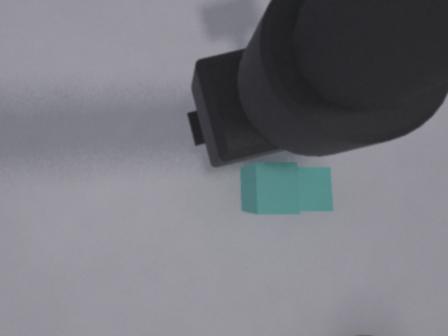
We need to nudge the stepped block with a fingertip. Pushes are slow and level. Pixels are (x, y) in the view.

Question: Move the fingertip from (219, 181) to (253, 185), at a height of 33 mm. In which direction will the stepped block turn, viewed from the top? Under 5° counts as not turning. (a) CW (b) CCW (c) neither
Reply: c
